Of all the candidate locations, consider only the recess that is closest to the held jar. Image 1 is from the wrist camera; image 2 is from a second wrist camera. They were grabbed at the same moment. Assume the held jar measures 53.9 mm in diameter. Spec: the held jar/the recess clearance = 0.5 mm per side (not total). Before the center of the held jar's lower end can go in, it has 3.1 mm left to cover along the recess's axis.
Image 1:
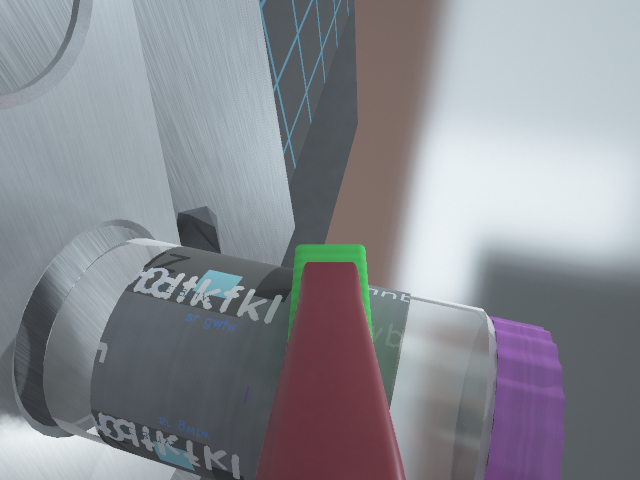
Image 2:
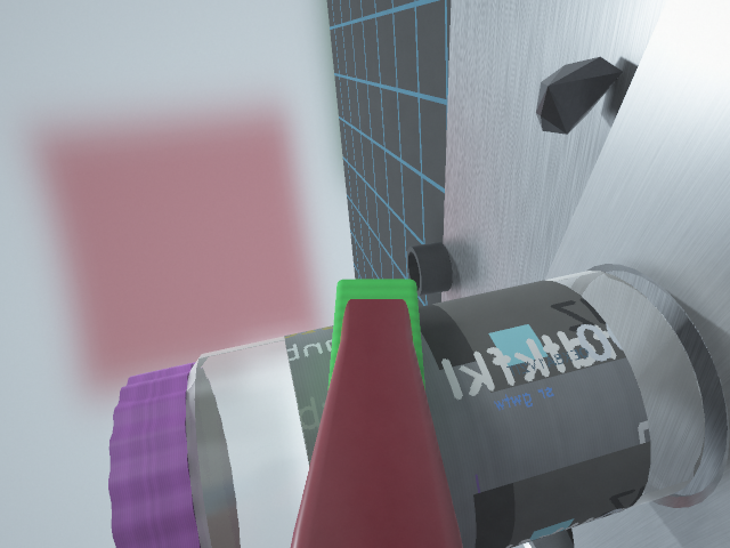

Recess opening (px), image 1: (107, 324)
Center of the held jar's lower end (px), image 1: (119, 331)
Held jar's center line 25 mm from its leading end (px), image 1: (200, 352)
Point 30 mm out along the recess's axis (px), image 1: (206, 346)
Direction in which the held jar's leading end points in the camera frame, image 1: [-0.96, -0.18, 0.21]
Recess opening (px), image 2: (625, 380)
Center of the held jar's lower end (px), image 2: (617, 377)
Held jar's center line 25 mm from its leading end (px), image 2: (525, 402)
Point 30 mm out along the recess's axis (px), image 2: (514, 405)
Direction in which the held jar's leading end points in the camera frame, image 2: [0.96, -0.19, 0.20]
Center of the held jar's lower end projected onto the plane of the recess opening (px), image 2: (628, 374)
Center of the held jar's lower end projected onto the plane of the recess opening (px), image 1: (110, 329)
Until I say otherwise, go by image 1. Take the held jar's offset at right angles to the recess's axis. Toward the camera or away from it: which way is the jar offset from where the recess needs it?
Away
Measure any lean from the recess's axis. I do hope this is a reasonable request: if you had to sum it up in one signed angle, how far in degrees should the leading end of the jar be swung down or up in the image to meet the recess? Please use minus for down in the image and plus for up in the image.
-1.8°
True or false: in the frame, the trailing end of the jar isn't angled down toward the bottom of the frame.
False
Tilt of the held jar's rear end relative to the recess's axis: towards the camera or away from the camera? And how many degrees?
1.3° towards
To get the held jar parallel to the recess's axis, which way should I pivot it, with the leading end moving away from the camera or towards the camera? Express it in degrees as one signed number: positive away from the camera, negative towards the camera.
-1.3
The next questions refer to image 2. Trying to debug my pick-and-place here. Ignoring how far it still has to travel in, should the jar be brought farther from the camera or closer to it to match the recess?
Farther
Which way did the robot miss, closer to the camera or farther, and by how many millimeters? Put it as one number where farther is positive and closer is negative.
-2.0 mm
